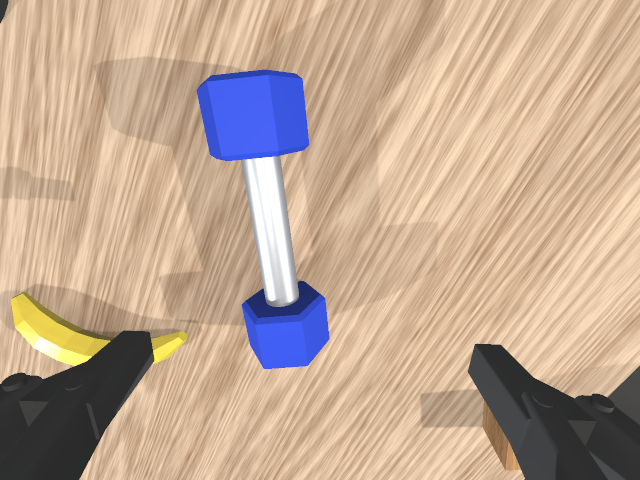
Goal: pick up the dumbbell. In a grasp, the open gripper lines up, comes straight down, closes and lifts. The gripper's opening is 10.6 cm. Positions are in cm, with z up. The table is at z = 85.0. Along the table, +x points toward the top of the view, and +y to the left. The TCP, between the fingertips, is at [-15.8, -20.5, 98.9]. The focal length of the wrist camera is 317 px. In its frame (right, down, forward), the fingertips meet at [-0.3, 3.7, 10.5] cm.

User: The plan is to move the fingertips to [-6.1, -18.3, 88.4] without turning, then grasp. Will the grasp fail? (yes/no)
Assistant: yes

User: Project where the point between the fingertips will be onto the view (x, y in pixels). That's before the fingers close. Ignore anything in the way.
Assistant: [276, 72]

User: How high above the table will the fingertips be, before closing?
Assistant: 3.4 cm

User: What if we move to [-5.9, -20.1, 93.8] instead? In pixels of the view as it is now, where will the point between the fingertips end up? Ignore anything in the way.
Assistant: [303, 46]

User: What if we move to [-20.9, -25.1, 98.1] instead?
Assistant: [426, 439]

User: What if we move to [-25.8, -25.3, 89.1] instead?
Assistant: [383, 372]

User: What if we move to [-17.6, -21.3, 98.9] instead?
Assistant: [337, 393]
